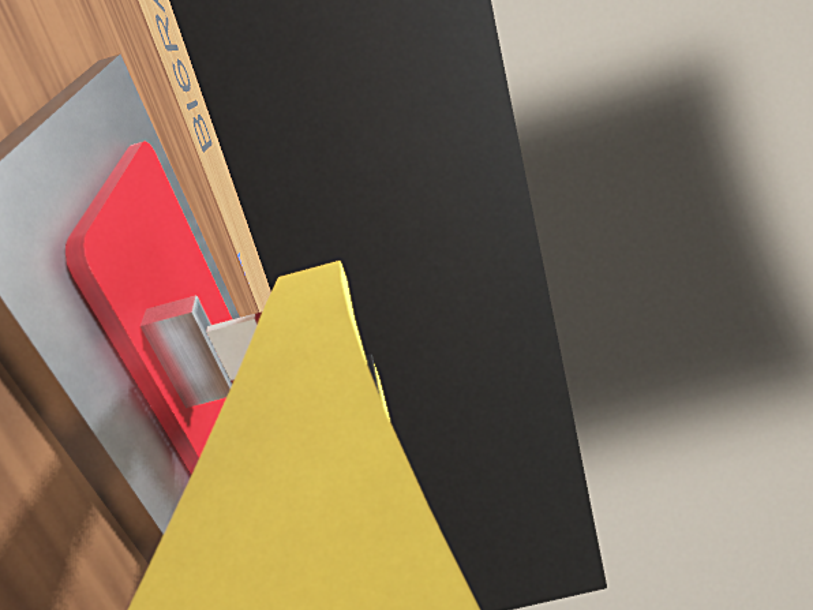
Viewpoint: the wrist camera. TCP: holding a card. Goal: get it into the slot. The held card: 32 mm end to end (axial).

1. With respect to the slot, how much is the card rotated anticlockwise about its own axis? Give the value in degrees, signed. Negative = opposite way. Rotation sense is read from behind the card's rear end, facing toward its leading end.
0
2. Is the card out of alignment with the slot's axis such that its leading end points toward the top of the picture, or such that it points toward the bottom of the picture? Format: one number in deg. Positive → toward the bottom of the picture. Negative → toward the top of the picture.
0
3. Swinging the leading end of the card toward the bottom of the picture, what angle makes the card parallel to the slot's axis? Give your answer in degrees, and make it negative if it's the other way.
0
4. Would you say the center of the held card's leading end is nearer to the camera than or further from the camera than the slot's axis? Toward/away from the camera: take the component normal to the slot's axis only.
nearer
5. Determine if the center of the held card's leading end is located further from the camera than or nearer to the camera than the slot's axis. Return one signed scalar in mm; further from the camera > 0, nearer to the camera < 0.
-4.0
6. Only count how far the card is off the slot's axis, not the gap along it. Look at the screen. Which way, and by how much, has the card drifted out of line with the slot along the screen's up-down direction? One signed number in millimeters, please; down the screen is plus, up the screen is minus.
+5.1 mm
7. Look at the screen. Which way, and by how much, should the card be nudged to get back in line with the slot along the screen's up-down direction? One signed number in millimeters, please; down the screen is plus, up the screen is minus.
-5.1 mm
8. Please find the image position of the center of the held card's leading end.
x=224, y=365
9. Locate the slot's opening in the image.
x=216, y=346
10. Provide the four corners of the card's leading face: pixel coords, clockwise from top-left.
x=206, y=326, x=241, y=395, x=240, y=401, x=205, y=332
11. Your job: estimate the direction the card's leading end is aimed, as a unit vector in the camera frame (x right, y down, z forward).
[-0.96, 0.27, 0.07]
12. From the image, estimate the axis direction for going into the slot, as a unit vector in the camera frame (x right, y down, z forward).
[-0.96, 0.27, 0.07]
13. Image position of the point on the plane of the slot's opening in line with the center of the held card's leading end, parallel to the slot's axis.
x=216, y=367
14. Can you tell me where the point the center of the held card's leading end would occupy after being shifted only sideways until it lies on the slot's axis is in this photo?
x=224, y=344
